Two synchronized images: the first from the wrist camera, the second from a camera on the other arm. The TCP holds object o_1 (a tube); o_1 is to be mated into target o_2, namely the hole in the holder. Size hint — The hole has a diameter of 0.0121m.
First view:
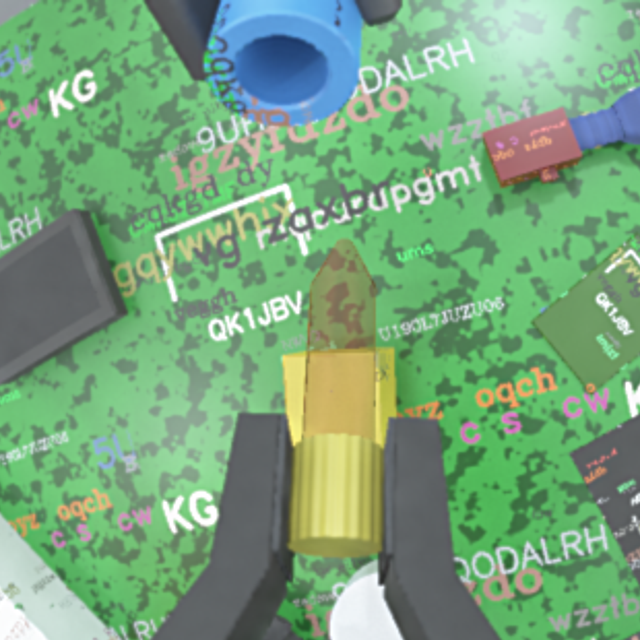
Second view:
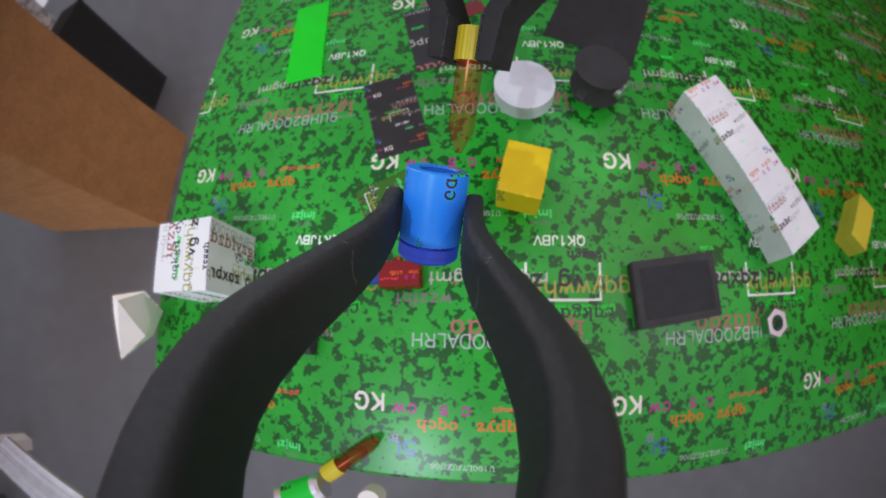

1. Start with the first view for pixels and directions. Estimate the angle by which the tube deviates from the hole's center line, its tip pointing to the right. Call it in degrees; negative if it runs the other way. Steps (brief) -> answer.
Tip at [345, 242]
50 mm back along its center line: [335, 544]
If it were straight, that would be at [331, 544]
The difference has a component of 3.9 px to the right
At about 7.43 px/mm, that's 3.9 / 7.43 = 0.5 mm
Its back end leans asin(0.5 / 50) = 1° that way, so its tip points to the left
Answer: -1

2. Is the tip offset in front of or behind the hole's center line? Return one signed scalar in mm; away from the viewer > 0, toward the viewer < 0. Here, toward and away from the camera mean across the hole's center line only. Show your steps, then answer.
The first view: tip at [345, 242], hole at [280, 73]
The second view: tip at [458, 152], hole at [438, 168]
Let g be the gap along the axis, d the offset away from the first view's camera, and s the offset to the right in the first view
s ≈ 11.4 mm
In the first view it looks 25.9 mm out along the axis: 0.62 g + 0.78 d - 0.07 s = 25.9
In the second view it looks 7.6 mm out along the axis: 0.99 g + 0.13 d + 0.08 s = 7.6
Solving: g = 2.5 mm, d = 32.2 mm
Answer: +32.2

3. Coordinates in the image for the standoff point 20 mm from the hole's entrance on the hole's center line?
[263, 182]

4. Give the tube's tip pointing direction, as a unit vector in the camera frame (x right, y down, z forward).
[0.02, -0.95, 0.31]

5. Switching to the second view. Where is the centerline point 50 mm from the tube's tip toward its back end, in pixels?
[474, 29]

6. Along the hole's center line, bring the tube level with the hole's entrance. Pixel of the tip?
[457, 158]

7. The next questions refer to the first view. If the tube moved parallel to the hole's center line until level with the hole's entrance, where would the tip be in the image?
[345, 231]

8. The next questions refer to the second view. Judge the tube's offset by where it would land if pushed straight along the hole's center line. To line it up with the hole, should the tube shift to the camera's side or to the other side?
the camera's side

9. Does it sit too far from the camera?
Yes.
